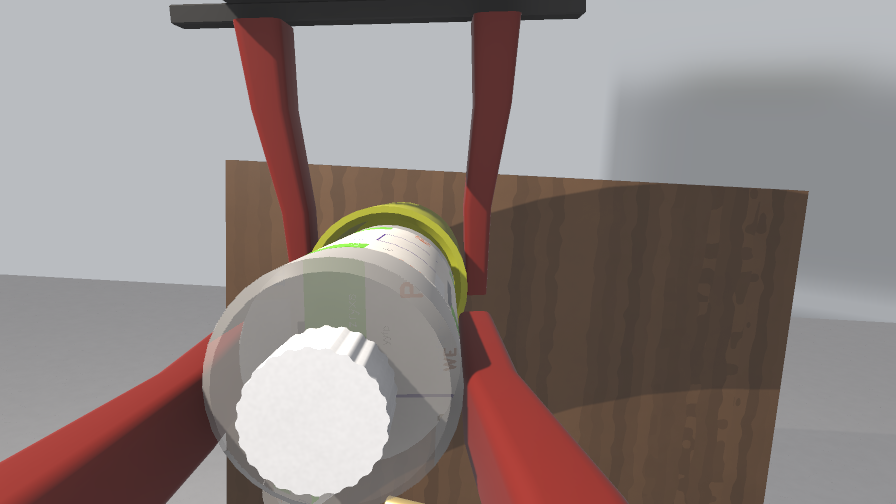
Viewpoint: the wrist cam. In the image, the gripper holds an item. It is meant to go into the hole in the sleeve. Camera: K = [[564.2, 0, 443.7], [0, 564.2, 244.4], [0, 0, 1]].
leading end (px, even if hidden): (388, 290)
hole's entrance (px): (385, 287)
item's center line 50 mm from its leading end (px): (366, 328)
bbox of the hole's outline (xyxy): [317, 219, 454, 354]
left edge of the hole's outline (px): (316, 287)
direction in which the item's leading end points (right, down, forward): [0.00, -0.09, 1.00]
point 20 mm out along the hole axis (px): (378, 299)
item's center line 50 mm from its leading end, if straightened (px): (368, 328)
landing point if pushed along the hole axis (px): (389, 289)
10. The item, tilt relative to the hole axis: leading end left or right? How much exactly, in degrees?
0°
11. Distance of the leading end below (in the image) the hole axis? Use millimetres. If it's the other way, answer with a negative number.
0.5
